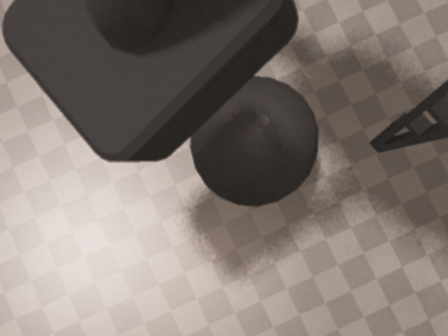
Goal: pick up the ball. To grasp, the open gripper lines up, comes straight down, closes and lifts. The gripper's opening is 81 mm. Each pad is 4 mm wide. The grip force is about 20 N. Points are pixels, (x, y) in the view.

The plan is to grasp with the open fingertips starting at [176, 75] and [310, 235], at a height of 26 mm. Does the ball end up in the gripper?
Yes
